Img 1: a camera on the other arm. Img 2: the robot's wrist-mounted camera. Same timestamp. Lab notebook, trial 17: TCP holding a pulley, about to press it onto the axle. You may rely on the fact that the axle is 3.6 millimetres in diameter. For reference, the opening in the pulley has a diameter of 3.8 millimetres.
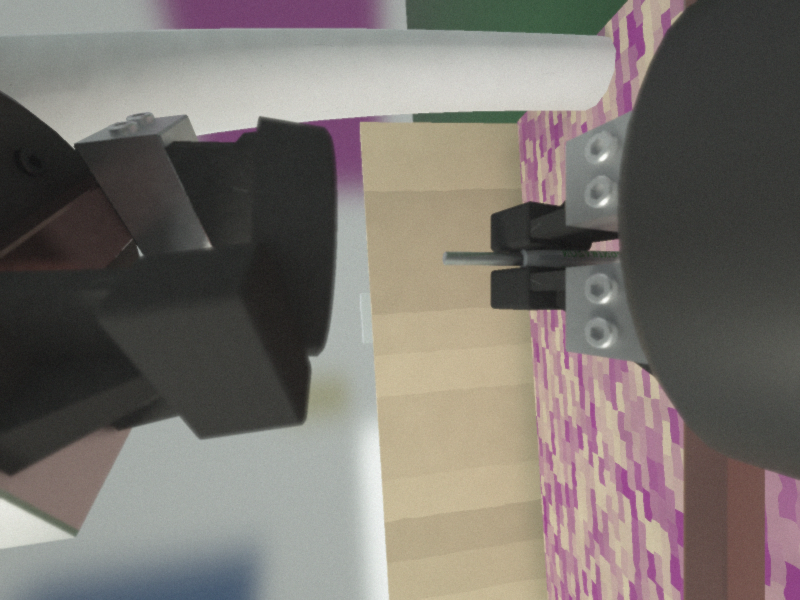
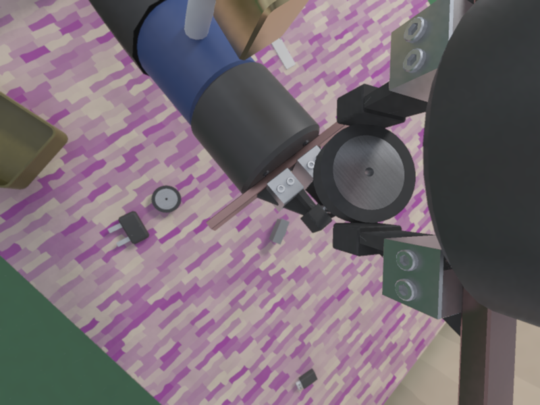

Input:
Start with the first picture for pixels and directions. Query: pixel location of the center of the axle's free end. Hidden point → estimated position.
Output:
(444, 258)
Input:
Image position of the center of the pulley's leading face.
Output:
(321, 246)
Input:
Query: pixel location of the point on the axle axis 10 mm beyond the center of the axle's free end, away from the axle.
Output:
(405, 258)
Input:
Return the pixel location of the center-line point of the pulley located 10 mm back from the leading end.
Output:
(264, 243)
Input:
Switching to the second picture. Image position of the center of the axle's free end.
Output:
(344, 211)
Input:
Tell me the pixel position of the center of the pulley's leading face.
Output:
(356, 177)
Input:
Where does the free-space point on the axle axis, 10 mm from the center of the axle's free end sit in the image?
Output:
(354, 212)
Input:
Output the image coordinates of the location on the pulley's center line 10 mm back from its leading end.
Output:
(368, 172)
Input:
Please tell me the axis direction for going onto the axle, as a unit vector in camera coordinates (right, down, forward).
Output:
[-0.26, -0.03, 0.97]
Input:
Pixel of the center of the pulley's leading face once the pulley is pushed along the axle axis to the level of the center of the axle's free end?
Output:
(325, 181)
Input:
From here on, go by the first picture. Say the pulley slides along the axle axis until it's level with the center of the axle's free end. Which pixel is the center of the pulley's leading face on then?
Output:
(471, 248)
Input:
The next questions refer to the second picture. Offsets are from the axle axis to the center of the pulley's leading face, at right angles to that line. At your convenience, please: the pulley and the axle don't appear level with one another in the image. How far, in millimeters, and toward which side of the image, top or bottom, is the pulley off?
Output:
Toward the top, 17.1 mm
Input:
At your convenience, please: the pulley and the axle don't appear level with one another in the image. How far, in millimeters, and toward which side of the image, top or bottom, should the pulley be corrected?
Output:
Toward the bottom, 17.1 mm
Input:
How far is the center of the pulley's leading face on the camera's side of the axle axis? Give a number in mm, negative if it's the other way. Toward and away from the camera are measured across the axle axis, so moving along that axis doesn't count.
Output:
12.6
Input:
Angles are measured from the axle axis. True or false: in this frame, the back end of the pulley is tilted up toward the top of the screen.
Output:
True
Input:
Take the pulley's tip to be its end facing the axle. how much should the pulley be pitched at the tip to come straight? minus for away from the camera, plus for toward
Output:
+8°
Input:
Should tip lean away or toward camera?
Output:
toward
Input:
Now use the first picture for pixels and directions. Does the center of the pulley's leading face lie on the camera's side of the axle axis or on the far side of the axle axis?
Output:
Camera's side
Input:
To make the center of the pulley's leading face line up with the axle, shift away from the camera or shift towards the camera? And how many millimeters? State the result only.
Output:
Away, 21.1 mm
